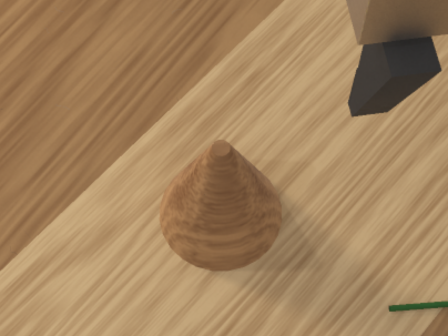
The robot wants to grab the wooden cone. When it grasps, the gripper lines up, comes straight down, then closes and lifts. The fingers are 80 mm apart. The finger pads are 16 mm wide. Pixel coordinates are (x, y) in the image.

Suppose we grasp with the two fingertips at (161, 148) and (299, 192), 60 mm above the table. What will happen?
It's held firmly, and lifts cleanly.
